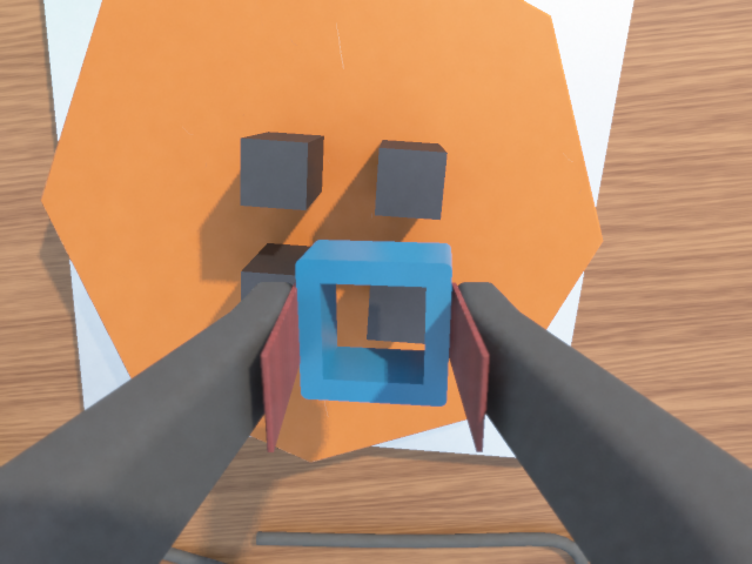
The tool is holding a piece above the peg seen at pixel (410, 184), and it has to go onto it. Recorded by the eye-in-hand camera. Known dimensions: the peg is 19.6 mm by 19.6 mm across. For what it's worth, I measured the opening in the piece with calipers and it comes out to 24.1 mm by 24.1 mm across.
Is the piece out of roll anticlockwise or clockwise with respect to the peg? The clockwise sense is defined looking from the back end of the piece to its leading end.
anticlockwise

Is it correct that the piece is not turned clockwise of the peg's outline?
Yes

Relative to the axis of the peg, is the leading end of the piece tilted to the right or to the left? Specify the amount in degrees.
right, 4°

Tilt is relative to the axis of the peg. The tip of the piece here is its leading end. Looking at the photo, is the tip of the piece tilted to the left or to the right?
To the right.

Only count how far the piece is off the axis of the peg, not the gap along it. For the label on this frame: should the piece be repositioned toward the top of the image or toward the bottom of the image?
Top
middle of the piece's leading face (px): [381, 306]
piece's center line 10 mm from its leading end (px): [377, 319]
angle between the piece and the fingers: 7°
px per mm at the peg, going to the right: 3.4
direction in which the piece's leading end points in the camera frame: [0.11, -0.30, 0.95]

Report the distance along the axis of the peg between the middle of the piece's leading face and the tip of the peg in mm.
Hard to tell from nearly end-on: about 17 to 35 mm. A look from the side would settle it.
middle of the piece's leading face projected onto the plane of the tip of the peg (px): [383, 278]
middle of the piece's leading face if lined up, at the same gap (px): [412, 198]
